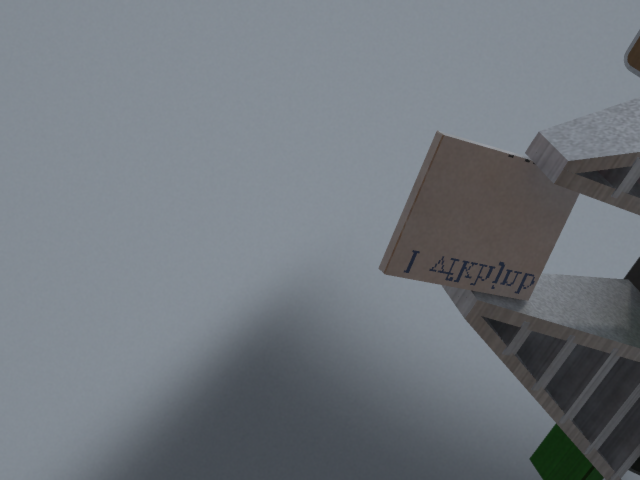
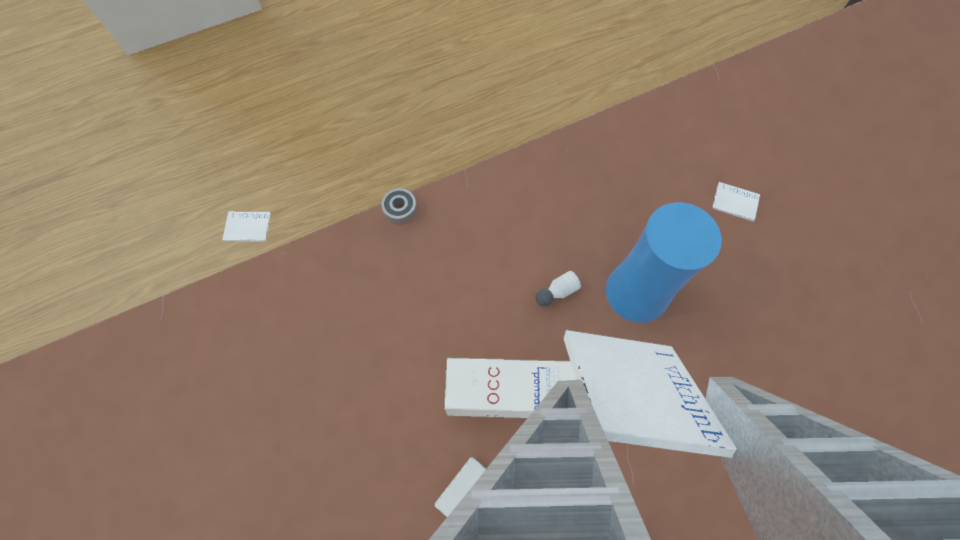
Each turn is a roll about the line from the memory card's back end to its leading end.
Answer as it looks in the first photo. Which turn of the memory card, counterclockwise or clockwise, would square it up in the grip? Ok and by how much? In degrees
Clockwise, 11 degrees
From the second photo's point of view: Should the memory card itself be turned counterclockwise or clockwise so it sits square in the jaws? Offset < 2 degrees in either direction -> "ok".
Counterclockwise
